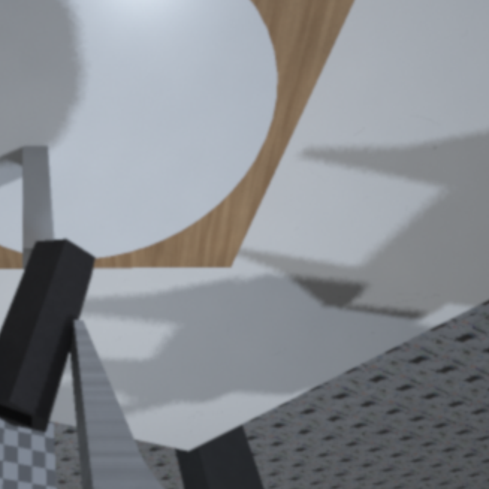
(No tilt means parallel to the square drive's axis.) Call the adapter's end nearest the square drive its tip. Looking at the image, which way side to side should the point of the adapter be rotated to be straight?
Left
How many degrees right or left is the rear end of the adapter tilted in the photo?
19° left.
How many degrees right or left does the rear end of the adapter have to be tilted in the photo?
19° right.
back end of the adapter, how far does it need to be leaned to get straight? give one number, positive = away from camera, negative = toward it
-7°
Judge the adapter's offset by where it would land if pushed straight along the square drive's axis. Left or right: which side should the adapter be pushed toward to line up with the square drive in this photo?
left
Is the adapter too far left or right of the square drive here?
right
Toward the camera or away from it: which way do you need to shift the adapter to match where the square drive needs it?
Away
